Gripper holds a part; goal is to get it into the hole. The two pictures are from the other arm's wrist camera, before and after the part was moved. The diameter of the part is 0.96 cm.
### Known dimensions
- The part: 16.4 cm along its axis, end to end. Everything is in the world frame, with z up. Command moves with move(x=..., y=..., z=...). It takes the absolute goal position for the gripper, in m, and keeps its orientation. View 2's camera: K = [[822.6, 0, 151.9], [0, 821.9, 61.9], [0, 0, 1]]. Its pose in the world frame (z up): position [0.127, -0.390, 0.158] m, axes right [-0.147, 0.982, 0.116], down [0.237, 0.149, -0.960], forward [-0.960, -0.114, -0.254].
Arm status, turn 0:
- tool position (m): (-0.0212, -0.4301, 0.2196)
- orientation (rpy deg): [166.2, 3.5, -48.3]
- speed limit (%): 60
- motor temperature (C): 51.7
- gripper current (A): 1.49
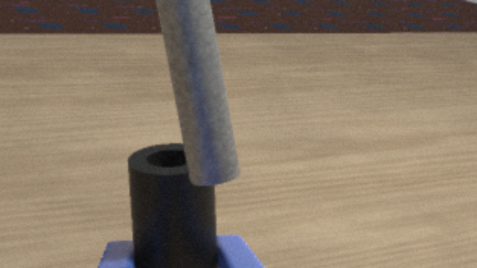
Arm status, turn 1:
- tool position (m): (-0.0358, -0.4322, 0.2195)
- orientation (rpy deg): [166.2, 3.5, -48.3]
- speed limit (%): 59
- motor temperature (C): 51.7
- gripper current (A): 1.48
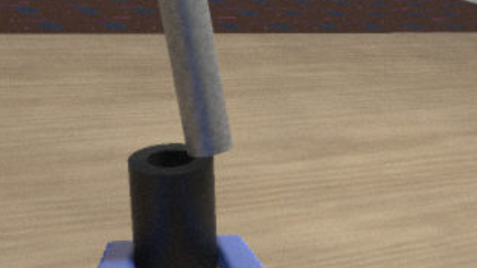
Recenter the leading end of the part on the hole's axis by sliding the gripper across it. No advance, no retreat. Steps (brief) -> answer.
Now at (-0.0358, -0.4322, 0.2195)
Move by (-0.0024, -0.0086, -0.0014)
x: -0.0358 - 0.0024 = -0.0382
y: -0.4322 - 0.0086 = -0.4408
z: 0.2195 - 0.0014 = 0.2181
Answer: move(x=-0.0382, y=-0.4408, z=0.2181)

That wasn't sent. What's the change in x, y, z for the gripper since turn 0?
(-0.0146, -0.0021, -0.0001)
